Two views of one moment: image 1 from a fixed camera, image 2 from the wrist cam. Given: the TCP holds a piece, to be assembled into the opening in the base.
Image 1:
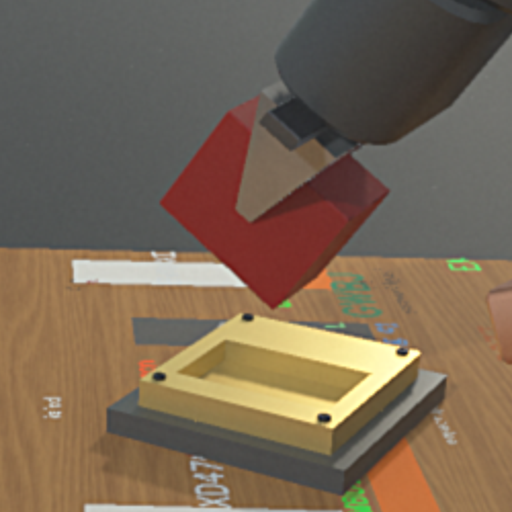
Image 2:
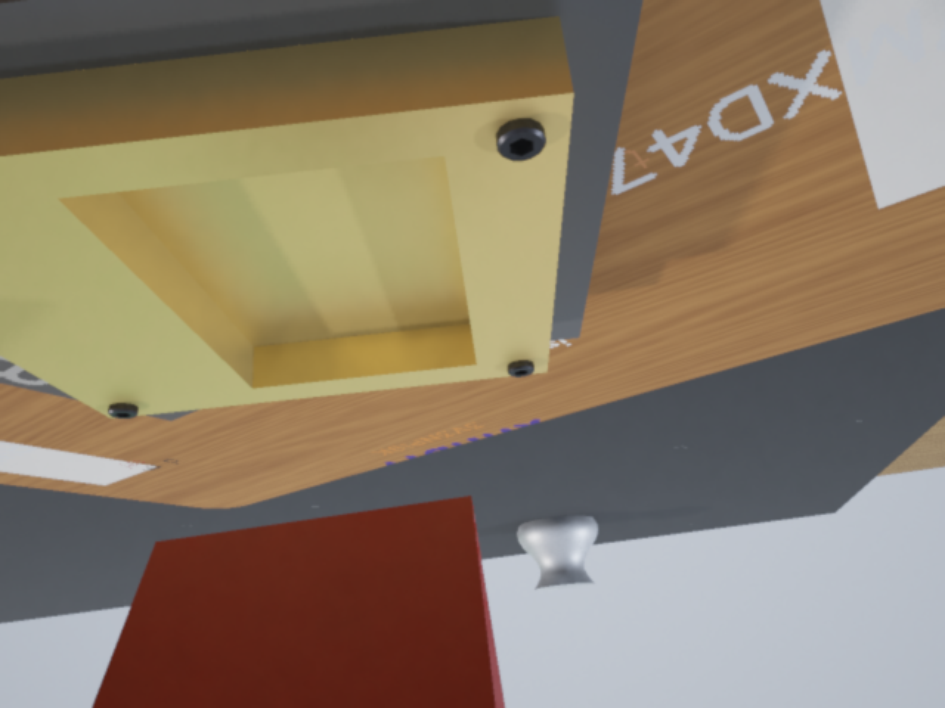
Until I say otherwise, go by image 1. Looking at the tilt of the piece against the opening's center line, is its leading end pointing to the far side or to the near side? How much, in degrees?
18 degrees to the far side
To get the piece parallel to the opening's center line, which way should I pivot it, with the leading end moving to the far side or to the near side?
Near side
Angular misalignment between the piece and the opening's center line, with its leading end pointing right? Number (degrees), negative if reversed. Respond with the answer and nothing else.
-30
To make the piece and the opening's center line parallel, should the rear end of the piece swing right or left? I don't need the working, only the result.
Left
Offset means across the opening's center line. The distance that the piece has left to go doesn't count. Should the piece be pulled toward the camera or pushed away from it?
pulled
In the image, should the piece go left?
No
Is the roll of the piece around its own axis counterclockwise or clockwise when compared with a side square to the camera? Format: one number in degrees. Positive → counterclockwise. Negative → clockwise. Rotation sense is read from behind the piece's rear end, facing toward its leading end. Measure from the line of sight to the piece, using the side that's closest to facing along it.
-10
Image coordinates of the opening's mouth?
[274, 373]
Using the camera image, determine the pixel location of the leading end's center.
[238, 241]
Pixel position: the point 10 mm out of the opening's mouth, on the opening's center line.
[275, 348]
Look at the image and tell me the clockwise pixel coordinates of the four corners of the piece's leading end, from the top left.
[160, 204], [207, 178], [314, 278], [271, 309]
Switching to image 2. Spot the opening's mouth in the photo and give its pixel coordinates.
[322, 303]
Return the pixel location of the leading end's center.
[361, 653]
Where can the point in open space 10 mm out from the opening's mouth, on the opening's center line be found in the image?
[323, 363]
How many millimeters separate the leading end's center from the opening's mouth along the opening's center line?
50 mm
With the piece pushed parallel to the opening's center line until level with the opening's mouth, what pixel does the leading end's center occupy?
[353, 349]
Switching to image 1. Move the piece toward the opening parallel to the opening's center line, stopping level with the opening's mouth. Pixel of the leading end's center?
[231, 363]
